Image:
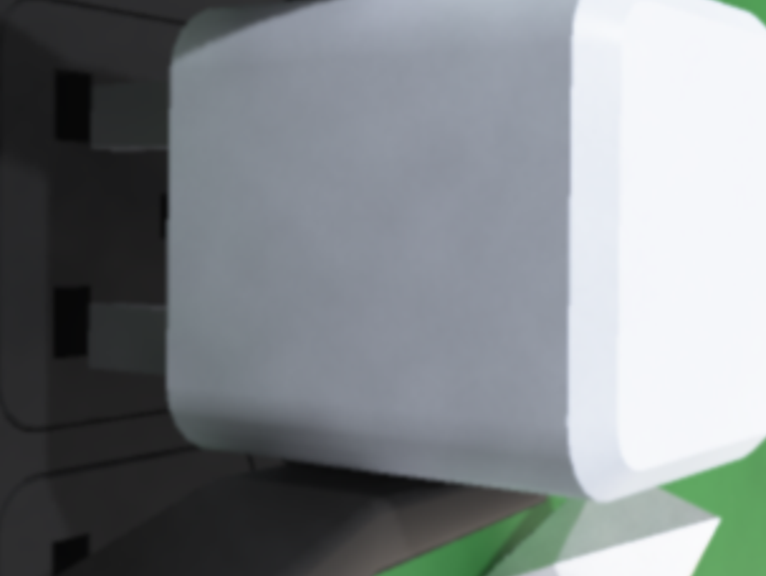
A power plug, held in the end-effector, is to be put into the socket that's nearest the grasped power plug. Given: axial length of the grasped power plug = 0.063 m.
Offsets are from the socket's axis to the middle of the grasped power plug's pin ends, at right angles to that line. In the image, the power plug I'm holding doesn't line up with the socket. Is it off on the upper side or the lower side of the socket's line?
lower
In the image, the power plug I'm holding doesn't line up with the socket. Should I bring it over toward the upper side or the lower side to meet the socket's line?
upper
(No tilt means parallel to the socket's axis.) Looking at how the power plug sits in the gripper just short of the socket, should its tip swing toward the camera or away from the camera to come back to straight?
Its tip should swing 2° toward the camera.
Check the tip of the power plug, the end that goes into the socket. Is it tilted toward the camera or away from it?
Away from it
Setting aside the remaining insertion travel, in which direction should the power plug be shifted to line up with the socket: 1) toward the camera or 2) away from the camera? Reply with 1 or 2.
1
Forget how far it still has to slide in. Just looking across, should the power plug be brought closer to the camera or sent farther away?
closer
